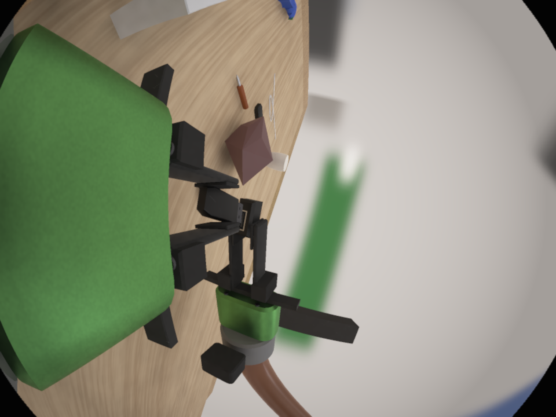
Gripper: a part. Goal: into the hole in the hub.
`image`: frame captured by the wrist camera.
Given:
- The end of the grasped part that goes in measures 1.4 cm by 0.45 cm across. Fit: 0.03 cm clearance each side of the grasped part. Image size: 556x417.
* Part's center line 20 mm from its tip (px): (224, 207)
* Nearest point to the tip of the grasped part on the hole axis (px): (234, 221)
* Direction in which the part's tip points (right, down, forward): [0.34, 0.24, 0.91]
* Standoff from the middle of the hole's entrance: 11.5 mm

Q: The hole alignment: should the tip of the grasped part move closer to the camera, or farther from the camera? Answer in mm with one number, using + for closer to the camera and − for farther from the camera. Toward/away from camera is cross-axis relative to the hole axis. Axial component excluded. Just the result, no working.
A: -5.2

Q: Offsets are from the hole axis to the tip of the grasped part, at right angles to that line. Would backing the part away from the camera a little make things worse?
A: No
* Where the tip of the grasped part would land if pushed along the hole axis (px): (246, 213)
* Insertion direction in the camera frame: [0.33, 0.01, 0.94]
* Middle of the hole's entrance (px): (241, 220)

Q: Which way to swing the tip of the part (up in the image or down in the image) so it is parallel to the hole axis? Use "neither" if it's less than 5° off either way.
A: Up

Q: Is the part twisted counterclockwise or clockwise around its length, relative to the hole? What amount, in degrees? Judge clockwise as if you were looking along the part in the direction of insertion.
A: 12° counterclockwise

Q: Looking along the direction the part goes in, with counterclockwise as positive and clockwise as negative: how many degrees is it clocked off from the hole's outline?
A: 12°
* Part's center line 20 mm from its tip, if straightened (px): (224, 215)
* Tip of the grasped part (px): (239, 213)

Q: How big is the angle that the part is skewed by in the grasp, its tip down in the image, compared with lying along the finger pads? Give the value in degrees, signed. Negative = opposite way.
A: +14
